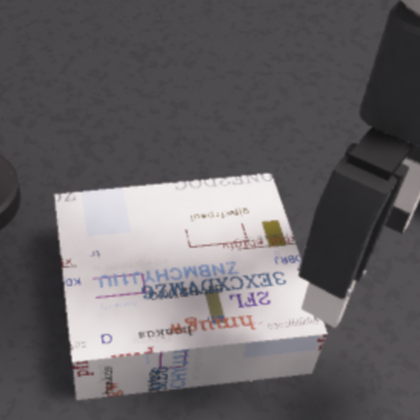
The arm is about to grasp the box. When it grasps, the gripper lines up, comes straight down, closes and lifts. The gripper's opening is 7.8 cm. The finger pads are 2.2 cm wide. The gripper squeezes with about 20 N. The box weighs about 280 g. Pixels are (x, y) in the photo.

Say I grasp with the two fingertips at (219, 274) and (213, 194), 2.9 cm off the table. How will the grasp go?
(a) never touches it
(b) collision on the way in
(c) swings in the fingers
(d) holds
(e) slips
b
